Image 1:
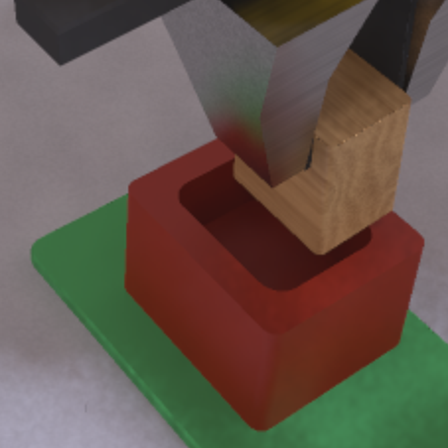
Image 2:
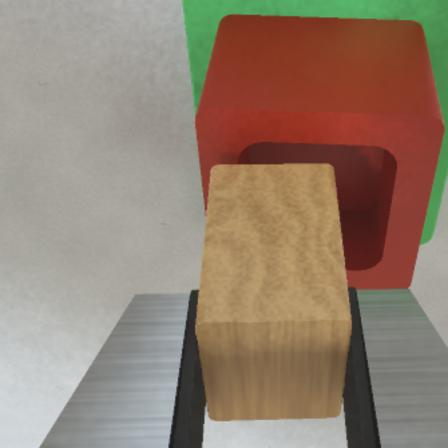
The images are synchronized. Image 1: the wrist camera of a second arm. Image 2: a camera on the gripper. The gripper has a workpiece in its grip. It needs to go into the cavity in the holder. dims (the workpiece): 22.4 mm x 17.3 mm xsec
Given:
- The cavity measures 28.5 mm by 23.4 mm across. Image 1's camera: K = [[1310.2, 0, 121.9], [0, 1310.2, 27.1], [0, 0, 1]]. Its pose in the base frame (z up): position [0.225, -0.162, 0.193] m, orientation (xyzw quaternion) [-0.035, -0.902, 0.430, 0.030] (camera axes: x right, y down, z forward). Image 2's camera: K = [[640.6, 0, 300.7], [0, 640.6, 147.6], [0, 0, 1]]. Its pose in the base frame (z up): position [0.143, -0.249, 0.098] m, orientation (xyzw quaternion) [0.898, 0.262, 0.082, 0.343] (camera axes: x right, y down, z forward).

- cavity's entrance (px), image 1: (273, 214)
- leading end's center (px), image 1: (312, 190)
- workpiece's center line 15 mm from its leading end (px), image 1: (318, 129)
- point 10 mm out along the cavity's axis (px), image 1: (279, 172)
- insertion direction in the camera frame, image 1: [-0.02, 0.78, 0.63]
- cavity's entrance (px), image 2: (315, 212)
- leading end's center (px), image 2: (273, 218)
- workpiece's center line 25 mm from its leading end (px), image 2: (274, 370)
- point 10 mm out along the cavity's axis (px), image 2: (313, 262)
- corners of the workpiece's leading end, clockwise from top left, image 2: (210, 164), (334, 163), (326, 265), (219, 267)
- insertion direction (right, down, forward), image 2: [0.03, -0.66, 0.75]
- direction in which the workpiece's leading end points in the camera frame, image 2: [-0.04, -0.65, 0.76]
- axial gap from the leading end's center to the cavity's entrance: 4 mm
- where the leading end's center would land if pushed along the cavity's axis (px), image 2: (274, 201)
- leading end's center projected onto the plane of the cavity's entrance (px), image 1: (309, 206)
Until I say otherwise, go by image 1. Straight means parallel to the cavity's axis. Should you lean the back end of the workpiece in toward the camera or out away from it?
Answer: away
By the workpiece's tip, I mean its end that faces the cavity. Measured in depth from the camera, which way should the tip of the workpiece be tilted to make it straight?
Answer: Toward the camera
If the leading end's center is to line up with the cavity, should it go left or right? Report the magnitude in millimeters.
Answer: left, 6 mm
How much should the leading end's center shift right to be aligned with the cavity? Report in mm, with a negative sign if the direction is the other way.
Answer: -6
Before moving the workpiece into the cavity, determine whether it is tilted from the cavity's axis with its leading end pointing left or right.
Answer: right
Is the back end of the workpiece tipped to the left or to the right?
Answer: left
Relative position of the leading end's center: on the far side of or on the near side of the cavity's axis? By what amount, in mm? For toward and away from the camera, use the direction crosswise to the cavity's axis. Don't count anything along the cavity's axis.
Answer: far side, 3 mm
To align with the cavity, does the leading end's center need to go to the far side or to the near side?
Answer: near side
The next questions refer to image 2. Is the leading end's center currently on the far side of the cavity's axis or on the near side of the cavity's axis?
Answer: near side
